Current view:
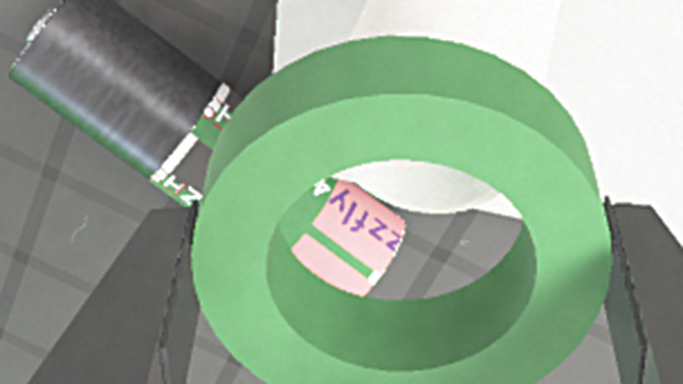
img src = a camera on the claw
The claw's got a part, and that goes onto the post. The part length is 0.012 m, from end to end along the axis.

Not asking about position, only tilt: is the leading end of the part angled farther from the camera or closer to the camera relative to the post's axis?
Farther

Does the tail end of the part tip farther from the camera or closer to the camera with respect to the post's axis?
Closer

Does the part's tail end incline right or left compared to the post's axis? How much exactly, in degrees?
Right, 11°

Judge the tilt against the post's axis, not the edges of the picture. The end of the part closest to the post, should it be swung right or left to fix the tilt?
It should be swung right.

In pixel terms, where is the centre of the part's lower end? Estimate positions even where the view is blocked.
(400, 204)

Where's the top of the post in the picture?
(422, 135)

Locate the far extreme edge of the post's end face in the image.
(399, 203)

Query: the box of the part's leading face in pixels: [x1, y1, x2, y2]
[207, 33, 595, 348]

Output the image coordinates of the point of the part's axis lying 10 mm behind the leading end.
(401, 262)

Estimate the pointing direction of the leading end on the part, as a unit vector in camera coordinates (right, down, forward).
[0.01, -0.54, 0.84]

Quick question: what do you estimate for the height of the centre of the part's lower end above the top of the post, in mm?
13.3 mm

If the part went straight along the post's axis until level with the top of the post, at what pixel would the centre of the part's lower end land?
(422, 138)

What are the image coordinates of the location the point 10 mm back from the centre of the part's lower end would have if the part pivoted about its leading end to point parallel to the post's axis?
(381, 261)

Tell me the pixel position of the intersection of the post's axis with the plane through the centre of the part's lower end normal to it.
(400, 201)

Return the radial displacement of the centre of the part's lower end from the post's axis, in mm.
0.4 mm

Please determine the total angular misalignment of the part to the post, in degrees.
12°
